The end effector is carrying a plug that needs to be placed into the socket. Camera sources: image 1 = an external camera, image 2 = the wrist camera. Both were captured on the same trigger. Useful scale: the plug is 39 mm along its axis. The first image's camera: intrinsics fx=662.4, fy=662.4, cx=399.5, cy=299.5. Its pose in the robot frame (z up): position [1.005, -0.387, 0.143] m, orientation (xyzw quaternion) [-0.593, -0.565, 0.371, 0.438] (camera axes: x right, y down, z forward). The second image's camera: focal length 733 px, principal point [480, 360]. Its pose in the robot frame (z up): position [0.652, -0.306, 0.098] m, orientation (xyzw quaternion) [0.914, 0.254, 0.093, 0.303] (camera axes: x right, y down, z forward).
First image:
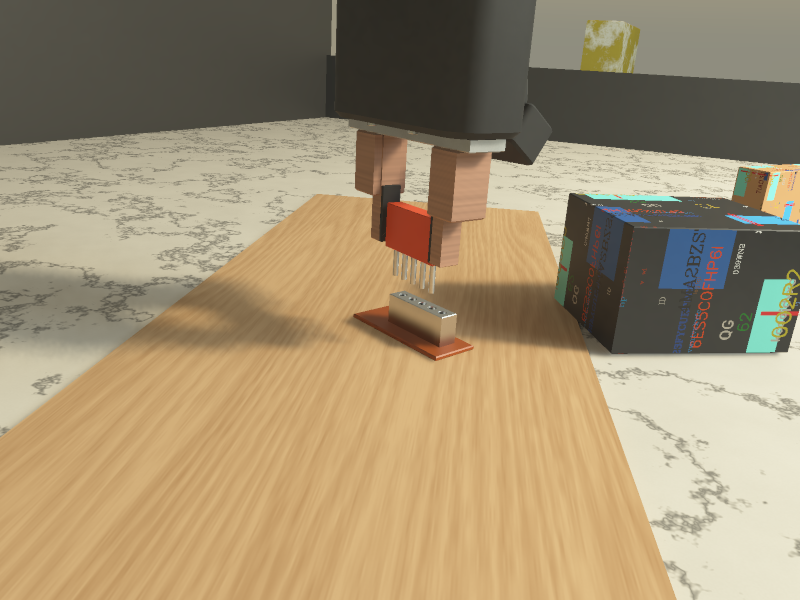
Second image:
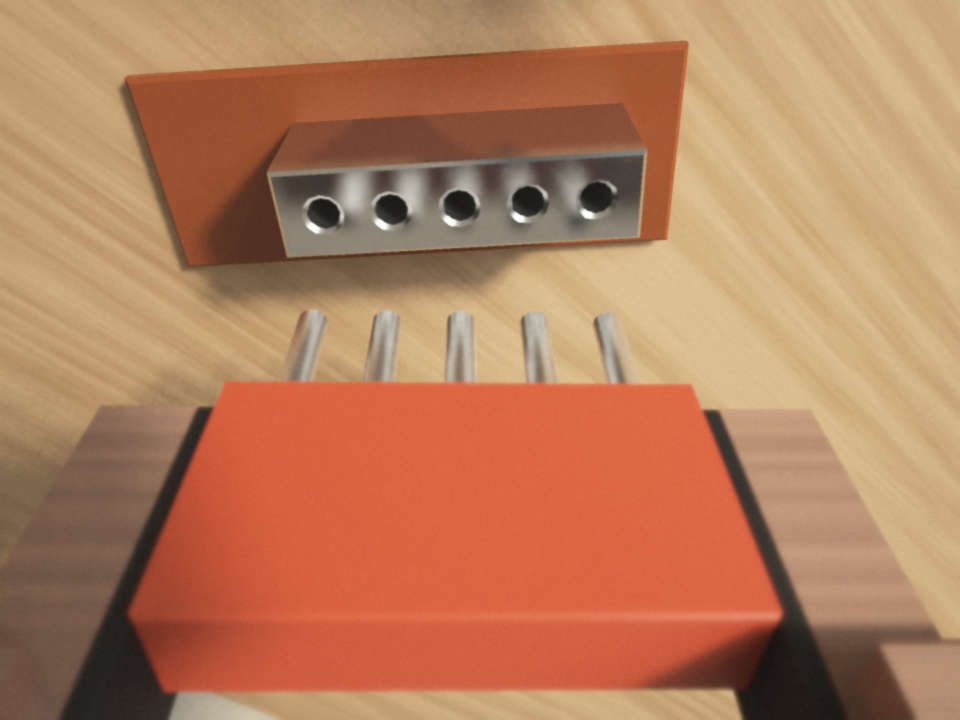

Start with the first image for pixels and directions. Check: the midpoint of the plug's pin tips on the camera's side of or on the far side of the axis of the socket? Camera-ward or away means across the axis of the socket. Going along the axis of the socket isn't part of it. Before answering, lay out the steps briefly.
The first image: leading end at [412, 283], socket at [422, 303]
The second image: leading end at [460, 322], socket at [459, 207]
Let g be the gap along the axis, d the offset away from the first image's camera, and s the offset to the right in the first image
s ≈ -5.9 mm
In the first image it looks 10.1 mm out along the axis: 0.94 g + 0.34 d = 10.1
In the second image it looks 0.3 mm across the axis (right is positive): -0.79 d + 0.61 s = 0.3
Solving: g = 12.5 mm, d = -4.9 mm
So: Camera's side
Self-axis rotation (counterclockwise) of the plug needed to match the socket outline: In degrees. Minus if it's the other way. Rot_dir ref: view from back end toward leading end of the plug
+4
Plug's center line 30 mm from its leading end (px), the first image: [416, 228]
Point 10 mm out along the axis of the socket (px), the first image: [423, 285]
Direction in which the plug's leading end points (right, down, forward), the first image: [-0.06, 0.94, 0.34]
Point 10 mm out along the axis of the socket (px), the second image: [458, 248]
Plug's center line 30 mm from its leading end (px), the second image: [459, 542]
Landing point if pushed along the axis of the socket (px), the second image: [461, 265]
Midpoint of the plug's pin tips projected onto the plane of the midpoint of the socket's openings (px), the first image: [411, 305]
